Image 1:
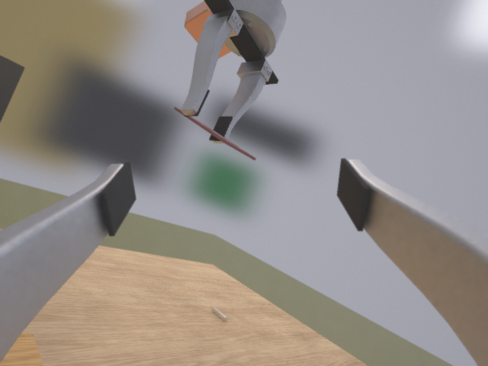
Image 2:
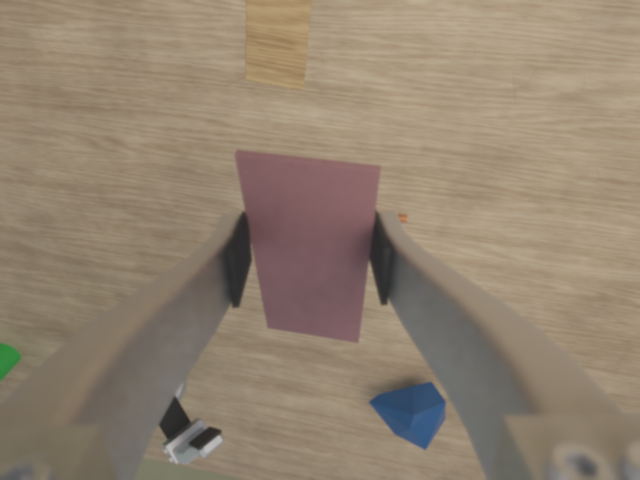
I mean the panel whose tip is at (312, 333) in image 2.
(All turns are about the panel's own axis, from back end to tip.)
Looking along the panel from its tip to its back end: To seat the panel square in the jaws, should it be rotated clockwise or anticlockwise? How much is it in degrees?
12° clockwise
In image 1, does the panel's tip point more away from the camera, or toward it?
Toward
